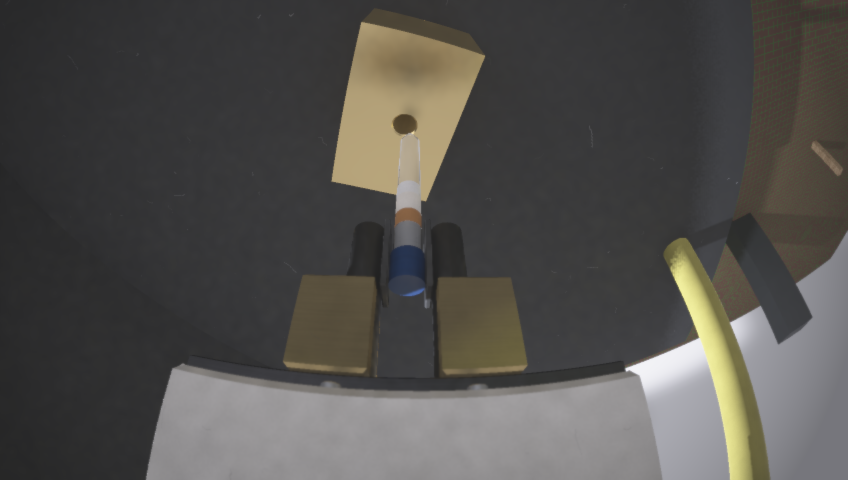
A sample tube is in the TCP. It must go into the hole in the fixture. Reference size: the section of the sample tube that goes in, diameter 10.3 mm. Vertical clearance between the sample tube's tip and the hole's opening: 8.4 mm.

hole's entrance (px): [404, 125]
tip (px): [410, 134]
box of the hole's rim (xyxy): [393, 115, 416, 135]
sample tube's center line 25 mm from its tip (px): [409, 159]
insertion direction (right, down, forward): [0.01, -0.73, 0.68]
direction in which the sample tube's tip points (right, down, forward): [0.01, -0.73, 0.68]
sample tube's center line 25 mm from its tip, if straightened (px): [409, 159]
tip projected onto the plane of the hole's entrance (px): [410, 127]

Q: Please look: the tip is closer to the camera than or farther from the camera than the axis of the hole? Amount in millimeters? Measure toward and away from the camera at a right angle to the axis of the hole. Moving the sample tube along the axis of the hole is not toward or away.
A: 1.4 mm farther

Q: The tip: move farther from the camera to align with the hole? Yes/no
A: no

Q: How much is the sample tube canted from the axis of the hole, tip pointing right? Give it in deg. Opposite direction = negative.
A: 0
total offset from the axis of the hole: 3.7 mm
